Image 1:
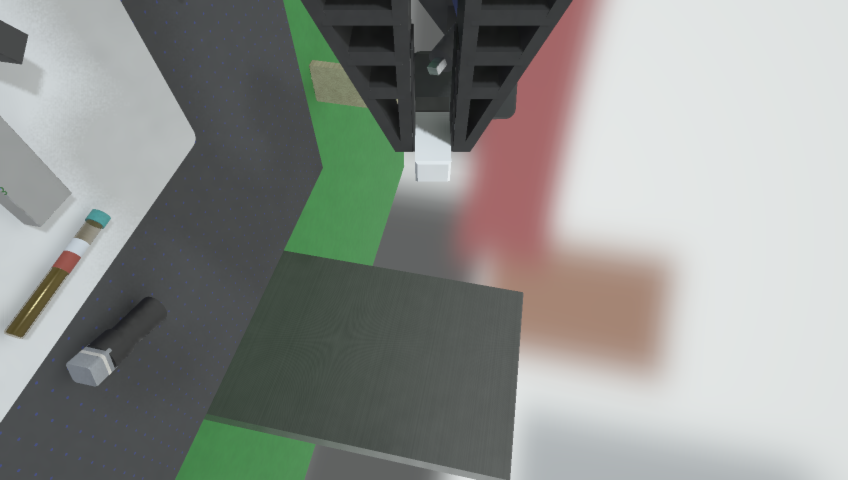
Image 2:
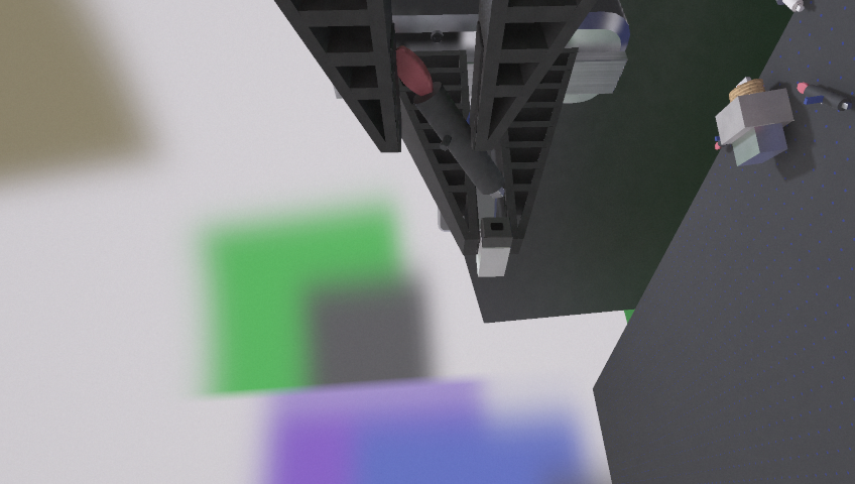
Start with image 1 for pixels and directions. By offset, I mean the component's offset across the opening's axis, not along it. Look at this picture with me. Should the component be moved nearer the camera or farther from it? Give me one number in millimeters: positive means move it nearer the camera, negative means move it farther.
-3.7 mm
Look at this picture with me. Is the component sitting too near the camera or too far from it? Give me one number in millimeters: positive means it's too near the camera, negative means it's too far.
+3.7 mm
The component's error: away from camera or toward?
Toward the camera.
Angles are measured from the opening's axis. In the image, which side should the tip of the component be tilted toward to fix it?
Right
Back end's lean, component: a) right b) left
a
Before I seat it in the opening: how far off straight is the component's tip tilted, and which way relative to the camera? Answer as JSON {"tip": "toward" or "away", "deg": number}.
{"tip": "away", "deg": 6}
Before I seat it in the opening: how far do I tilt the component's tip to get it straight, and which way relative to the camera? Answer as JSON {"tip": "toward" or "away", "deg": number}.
{"tip": "toward", "deg": 6}
